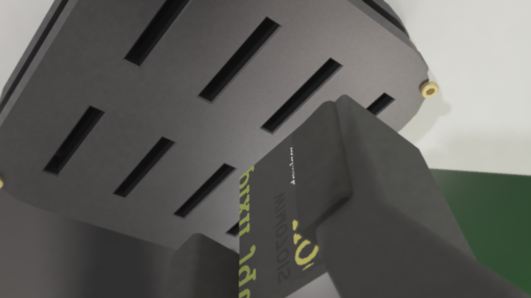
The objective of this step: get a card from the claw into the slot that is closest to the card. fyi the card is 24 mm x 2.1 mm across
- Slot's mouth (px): [237, 63]
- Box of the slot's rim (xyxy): [198, 18, 280, 103]
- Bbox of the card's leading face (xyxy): [239, 106, 329, 180]
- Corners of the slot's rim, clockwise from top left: [266, 18], [280, 26], [211, 103], [198, 96]
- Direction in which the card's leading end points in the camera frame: [-0.02, -0.75, 0.67]
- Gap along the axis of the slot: 29.2 mm
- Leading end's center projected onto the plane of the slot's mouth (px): [259, 54]
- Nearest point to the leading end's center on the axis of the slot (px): [256, 155]
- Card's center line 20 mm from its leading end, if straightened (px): [303, 228]

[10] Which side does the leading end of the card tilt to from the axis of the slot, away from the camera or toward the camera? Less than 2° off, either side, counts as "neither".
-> Away

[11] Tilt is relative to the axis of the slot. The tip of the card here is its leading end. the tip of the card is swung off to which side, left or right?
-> right

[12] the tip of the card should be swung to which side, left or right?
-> left

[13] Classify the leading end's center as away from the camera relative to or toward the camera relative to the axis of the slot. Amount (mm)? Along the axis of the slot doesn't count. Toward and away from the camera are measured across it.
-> 0.9 mm toward

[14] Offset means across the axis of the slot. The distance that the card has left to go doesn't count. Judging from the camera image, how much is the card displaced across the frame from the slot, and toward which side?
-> 5.2 mm toward the right
